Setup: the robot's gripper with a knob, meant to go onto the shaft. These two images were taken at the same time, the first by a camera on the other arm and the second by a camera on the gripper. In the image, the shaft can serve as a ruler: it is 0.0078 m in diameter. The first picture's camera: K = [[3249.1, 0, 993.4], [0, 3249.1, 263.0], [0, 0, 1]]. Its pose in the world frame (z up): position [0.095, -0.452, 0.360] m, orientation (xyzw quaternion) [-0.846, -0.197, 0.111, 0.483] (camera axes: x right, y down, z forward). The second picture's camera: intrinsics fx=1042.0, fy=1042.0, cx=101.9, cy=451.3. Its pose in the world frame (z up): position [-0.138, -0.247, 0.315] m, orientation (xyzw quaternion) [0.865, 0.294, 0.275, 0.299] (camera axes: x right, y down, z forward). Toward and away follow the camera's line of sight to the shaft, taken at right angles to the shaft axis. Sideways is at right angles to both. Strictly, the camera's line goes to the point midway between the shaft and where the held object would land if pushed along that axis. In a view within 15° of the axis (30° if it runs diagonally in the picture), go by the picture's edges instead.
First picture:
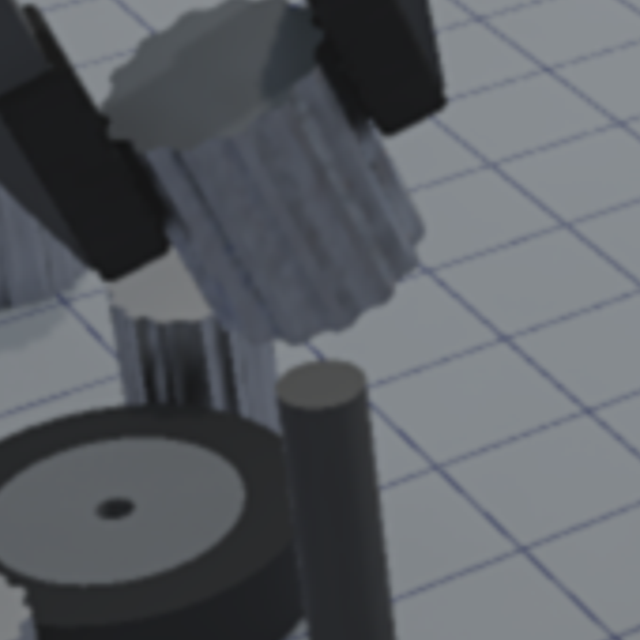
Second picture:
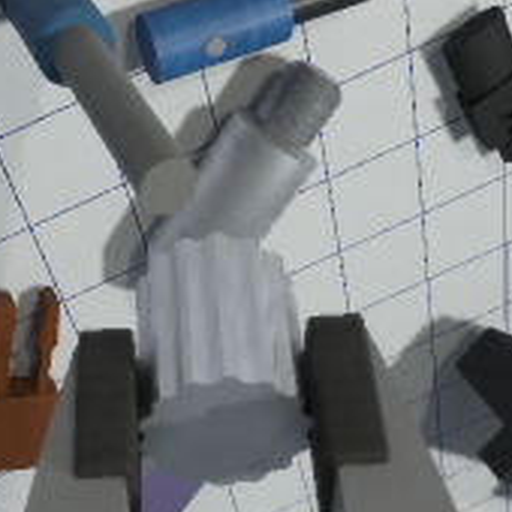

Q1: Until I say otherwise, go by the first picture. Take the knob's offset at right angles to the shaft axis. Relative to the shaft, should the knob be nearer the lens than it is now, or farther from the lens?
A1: Farther

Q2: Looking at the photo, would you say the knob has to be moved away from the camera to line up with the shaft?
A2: Yes

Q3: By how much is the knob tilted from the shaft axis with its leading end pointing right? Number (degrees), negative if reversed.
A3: 17

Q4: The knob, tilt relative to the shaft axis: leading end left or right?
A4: Right

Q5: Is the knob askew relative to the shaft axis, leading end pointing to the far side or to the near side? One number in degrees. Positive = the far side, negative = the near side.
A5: 9
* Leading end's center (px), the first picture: (318,265)
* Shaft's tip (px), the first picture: (321,383)
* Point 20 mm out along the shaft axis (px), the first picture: (296,179)
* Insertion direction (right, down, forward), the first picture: [0.00, 0.86, 0.51]
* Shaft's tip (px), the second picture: (168,187)
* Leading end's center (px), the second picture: (213,293)
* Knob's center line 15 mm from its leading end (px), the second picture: (221,389)
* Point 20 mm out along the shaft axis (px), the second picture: (230,279)
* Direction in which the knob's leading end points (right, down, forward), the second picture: [0.01, -0.79, 0.61]
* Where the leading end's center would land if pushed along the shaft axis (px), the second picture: (170,226)
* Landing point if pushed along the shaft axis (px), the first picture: (337,417)
